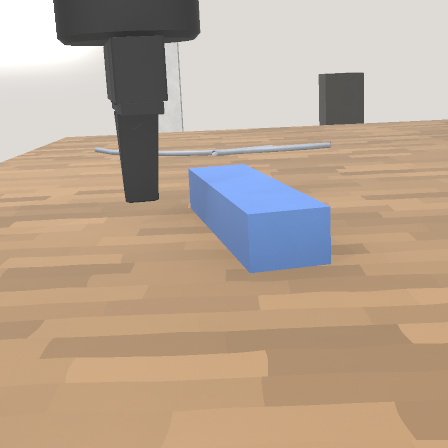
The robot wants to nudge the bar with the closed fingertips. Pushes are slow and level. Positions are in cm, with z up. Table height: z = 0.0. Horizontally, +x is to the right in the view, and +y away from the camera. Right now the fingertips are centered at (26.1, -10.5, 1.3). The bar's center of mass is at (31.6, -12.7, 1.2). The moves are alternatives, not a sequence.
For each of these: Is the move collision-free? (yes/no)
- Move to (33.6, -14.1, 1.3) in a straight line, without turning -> no
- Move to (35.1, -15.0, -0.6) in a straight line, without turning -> no
